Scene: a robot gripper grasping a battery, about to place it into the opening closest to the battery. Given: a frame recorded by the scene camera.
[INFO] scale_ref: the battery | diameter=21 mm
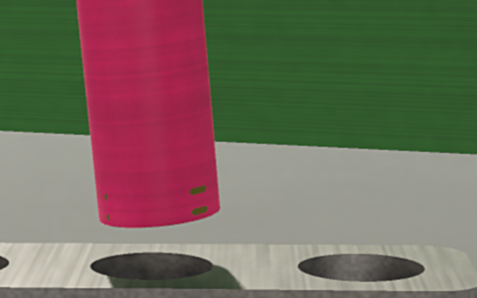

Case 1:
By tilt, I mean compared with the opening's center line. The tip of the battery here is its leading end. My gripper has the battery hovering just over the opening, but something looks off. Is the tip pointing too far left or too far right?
Too far right.
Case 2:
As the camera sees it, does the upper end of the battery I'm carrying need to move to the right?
Yes
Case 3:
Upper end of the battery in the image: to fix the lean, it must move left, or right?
right
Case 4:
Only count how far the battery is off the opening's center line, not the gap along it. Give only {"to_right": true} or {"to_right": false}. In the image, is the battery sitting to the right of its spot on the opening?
{"to_right": true}
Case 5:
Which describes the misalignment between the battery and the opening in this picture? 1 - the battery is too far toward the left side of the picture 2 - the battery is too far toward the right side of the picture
2
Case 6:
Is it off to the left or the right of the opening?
right
